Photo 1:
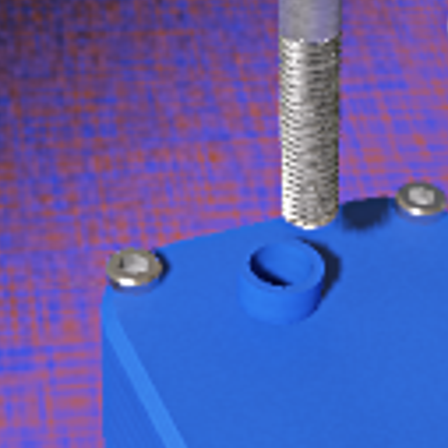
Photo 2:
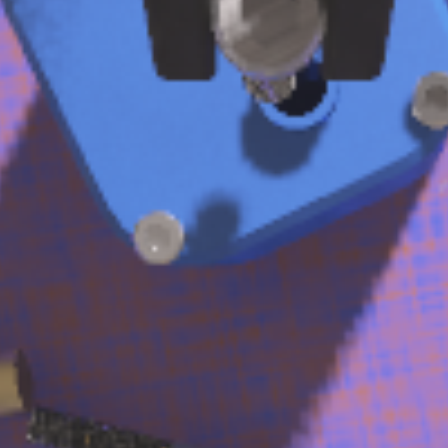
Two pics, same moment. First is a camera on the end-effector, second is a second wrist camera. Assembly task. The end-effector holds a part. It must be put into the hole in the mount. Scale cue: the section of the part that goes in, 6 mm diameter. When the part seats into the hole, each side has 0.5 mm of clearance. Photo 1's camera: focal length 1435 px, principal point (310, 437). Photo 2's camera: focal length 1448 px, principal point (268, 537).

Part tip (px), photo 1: (310, 211)
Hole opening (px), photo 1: (281, 265)
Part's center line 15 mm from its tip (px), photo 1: (310, 89)
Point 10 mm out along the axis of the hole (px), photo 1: (288, 191)
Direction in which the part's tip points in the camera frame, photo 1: [0.00, 0.67, 0.74]
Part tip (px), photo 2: (268, 75)
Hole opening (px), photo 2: (296, 85)
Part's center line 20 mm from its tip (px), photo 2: (268, 50)
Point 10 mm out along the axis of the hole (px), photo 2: (290, 74)
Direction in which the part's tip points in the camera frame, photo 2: [0.00, -0.19, 0.98]
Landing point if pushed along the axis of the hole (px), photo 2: (274, 83)
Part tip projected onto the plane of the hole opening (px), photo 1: (304, 267)

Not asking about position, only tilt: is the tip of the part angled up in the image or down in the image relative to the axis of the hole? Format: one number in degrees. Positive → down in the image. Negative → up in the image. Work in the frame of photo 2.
0

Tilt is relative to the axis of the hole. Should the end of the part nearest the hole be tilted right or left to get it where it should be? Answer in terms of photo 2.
right
